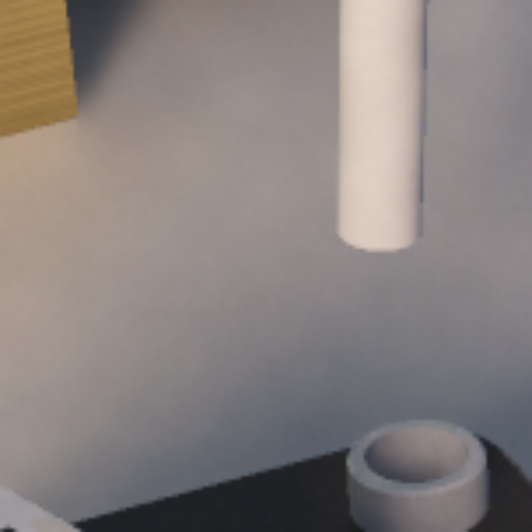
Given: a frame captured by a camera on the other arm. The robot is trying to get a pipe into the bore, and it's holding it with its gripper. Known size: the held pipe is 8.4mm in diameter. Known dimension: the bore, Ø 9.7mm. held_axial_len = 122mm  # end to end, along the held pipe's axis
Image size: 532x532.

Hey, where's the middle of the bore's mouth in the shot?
[416, 454]
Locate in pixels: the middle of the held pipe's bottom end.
[379, 230]
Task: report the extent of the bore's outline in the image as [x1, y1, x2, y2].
[364, 427, 469, 482]
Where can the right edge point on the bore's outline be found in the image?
[469, 451]
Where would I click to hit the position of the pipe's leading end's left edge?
[337, 230]
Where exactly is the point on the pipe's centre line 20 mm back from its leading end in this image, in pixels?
[383, 49]
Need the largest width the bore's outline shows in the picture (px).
105 px
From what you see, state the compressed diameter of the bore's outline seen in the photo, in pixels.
56 px
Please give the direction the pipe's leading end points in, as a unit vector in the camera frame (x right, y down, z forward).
[-0.09, 0.85, 0.52]
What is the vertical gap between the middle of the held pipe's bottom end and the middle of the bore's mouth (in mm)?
7 mm
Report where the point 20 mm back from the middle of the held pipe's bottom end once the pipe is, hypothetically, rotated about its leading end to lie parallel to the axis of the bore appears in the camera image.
[369, 49]
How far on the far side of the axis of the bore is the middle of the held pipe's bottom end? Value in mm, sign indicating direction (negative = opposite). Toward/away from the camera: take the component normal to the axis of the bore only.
31
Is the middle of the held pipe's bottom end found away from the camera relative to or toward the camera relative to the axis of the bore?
away
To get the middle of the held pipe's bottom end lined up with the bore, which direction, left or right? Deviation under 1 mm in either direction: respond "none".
right
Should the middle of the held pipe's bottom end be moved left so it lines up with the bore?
no
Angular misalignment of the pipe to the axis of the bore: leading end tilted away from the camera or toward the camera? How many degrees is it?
0°
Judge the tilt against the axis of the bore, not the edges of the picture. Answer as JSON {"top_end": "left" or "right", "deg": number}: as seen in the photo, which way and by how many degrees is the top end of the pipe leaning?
{"top_end": "right", "deg": 4}
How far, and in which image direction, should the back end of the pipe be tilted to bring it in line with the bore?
4° to the left
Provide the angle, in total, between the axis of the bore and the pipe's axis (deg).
4°
